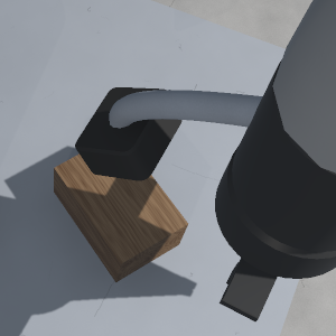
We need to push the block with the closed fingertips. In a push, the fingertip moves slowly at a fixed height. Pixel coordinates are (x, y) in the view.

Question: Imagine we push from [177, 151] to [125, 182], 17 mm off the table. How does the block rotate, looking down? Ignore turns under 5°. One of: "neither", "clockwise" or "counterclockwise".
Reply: counterclockwise
